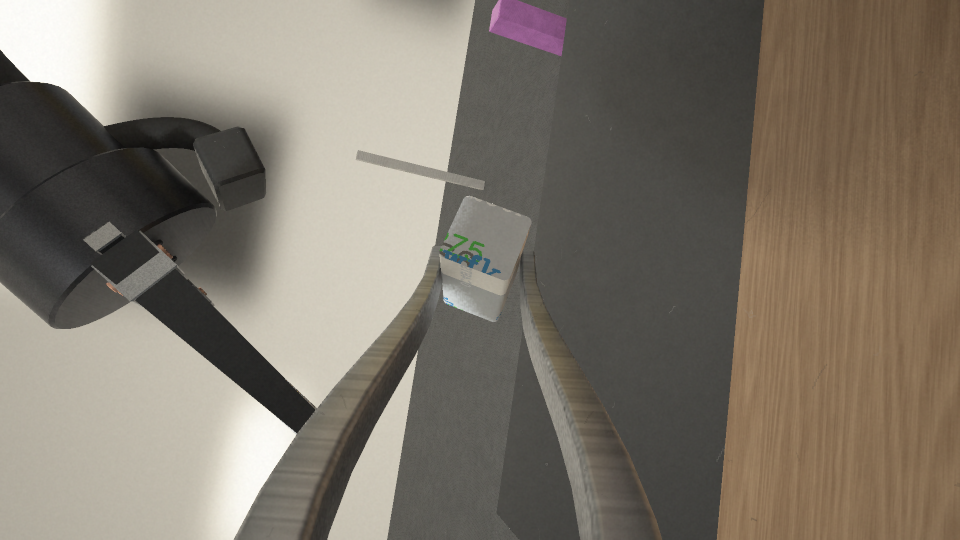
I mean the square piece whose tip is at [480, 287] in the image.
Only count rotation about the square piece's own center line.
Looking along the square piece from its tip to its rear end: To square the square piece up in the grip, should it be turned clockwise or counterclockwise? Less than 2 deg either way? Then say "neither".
clockwise

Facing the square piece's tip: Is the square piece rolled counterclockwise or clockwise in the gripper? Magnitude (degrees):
18 deg counterclockwise
